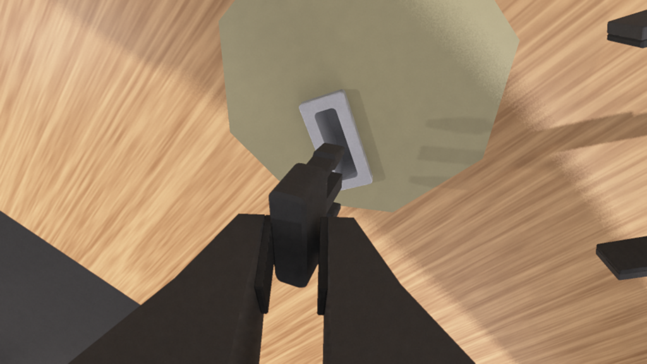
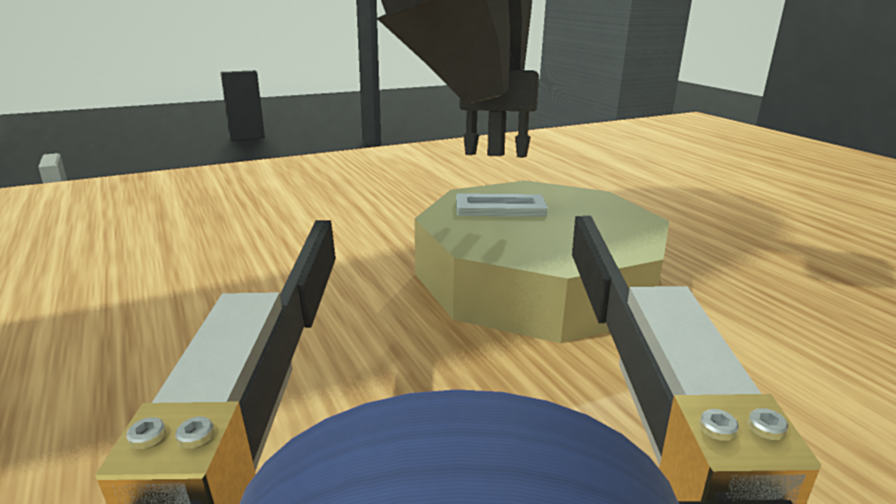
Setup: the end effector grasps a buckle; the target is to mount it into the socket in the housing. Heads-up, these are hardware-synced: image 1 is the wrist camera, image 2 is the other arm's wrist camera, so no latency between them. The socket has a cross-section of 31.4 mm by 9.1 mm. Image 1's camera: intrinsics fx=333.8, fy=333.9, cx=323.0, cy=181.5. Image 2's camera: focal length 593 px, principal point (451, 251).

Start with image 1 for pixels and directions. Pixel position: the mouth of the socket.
(336, 146)
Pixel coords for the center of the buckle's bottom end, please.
(332, 178)
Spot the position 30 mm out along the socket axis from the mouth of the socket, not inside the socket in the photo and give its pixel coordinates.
(325, 182)
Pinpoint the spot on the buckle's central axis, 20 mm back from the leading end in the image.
(311, 210)
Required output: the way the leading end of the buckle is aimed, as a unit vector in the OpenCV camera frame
[0.35, -0.52, 0.78]
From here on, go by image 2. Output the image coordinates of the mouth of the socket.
(500, 200)
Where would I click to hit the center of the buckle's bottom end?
(495, 156)
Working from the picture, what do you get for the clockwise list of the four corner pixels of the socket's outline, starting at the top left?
(466, 196), (533, 197), (536, 204), (467, 203)
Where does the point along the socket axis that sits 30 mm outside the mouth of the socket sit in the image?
(504, 136)
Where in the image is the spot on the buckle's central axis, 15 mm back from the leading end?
(497, 121)
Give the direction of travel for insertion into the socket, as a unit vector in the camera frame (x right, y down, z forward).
[-0.02, 0.91, 0.42]
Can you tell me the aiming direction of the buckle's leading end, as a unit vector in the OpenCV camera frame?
[-0.02, 0.97, 0.22]
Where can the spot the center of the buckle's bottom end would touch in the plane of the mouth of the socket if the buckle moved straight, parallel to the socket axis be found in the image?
(493, 200)
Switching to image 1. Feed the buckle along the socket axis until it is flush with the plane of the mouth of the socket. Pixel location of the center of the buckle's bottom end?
(339, 153)
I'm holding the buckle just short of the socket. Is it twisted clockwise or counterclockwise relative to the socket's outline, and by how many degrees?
Clockwise, 22 degrees.
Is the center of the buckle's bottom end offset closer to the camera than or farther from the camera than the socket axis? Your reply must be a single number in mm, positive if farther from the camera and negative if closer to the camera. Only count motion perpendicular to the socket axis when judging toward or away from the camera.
2.8
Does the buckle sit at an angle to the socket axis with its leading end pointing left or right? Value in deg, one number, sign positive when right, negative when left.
10
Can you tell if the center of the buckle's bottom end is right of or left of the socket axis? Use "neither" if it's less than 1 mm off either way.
right
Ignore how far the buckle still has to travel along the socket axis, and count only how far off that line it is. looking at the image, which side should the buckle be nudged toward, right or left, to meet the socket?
left
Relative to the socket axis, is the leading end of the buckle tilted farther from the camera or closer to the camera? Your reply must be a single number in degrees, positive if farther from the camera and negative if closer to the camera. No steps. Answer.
-6
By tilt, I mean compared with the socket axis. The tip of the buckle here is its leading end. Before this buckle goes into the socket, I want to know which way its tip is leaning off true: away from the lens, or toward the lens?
Toward the lens
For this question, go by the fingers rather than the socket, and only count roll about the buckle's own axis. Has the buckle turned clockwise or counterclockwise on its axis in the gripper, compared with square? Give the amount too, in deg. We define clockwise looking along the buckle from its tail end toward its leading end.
1° counterclockwise
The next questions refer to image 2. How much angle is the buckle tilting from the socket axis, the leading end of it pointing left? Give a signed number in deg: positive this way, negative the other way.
-1
